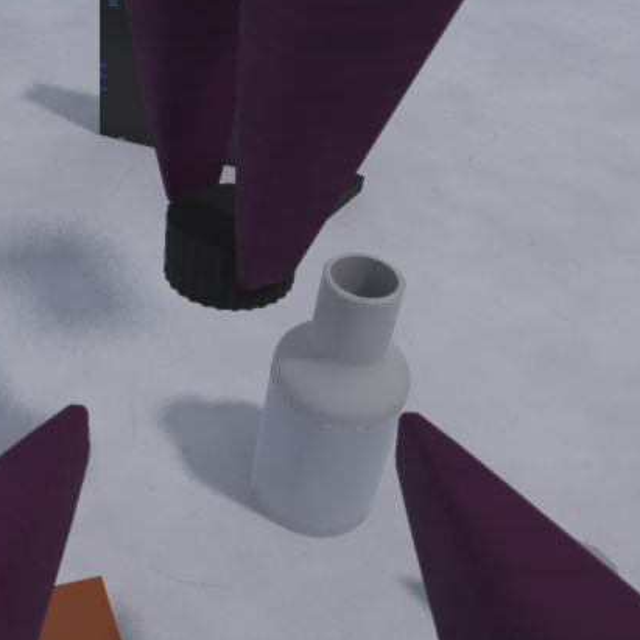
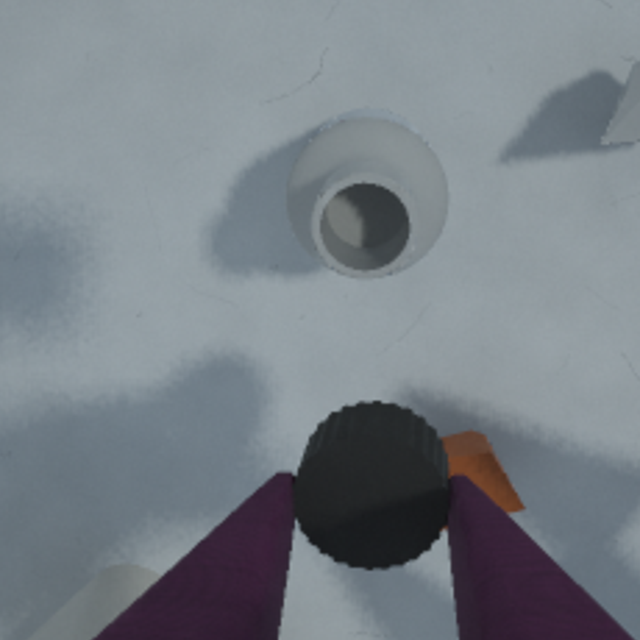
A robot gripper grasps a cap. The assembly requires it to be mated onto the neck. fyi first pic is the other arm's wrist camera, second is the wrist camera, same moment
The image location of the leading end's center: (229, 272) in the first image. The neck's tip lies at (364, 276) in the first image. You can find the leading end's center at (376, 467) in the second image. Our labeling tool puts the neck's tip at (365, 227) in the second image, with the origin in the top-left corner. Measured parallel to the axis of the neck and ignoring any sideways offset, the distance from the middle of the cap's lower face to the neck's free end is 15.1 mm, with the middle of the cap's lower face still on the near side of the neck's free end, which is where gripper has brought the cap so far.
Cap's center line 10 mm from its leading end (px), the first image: (233, 229)
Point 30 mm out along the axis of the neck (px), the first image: (392, 165)
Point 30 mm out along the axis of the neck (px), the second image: (361, 269)
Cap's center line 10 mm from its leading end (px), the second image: (371, 495)
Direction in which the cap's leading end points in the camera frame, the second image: [0.09, -0.31, 0.95]
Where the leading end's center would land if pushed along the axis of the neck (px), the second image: (376, 429)
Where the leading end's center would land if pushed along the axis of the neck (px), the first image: (222, 329)

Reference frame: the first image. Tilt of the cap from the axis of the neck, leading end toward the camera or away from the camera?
Toward

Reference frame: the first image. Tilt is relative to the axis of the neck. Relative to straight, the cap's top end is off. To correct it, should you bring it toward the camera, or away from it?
toward

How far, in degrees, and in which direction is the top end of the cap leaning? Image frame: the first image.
2° to the left

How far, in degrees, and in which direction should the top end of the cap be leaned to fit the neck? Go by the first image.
2° to the right

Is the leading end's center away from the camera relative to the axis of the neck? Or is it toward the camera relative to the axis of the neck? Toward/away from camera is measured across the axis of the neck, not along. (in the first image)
Toward

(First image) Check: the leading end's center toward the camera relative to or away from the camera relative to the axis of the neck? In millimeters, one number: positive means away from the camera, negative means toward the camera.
-28
